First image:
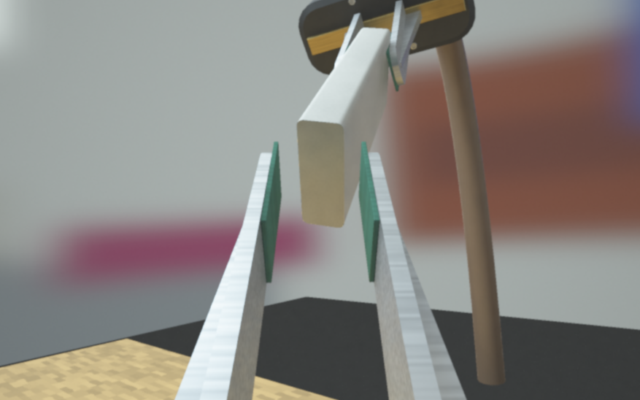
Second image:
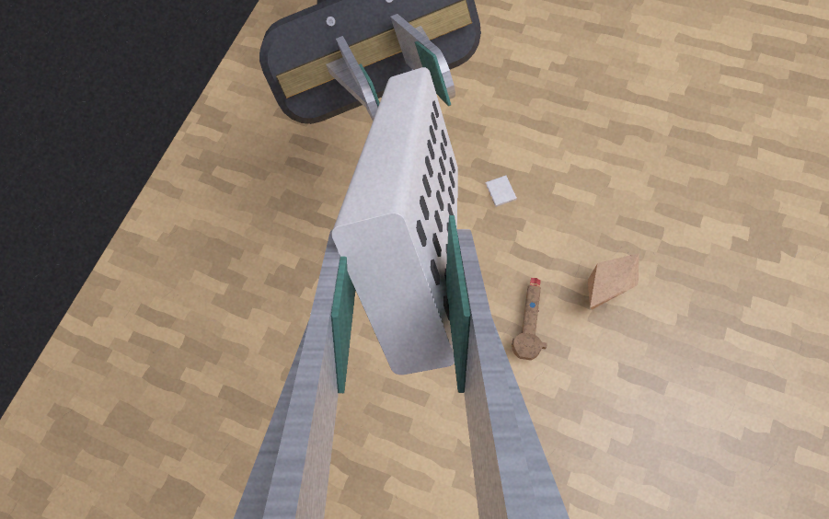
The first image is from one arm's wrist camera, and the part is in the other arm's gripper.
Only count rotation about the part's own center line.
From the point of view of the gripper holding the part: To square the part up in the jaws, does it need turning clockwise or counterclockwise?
clockwise
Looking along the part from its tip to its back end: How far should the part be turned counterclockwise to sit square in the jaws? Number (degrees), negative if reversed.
18
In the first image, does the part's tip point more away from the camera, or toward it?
toward
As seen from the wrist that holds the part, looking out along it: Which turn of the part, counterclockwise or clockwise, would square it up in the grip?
clockwise
